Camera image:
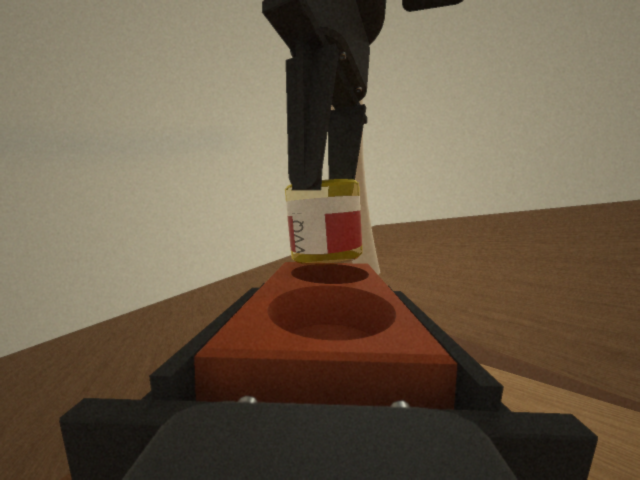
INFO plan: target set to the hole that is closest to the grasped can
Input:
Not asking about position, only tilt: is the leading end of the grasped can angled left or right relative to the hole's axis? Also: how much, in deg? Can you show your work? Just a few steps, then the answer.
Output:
Leading end at (327, 256)
50 mm back along its center line: (321, 188)
If it were straight, that would be at (328, 189)
The difference has a component of 6.3 px left
At about 1.37 px/mm, that's 6.3 / 1.37 = 4.6 mm
Its tail end leans asin(4.6 / 50) = 5° that way, so its leading end points right
Answer: right, 5 degrees

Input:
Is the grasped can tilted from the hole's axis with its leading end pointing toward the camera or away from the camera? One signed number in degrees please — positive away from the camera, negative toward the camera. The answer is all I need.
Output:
+3
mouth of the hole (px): (329, 272)
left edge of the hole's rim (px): (291, 271)
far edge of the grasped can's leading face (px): (327, 249)
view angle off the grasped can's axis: 77 degrees
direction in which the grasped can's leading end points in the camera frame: [0.08, 0.99, 0.14]
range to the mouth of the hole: 15.4 cm

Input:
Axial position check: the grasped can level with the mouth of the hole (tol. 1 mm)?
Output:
no
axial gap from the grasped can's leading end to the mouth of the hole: 9.7 mm
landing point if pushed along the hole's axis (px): (326, 268)
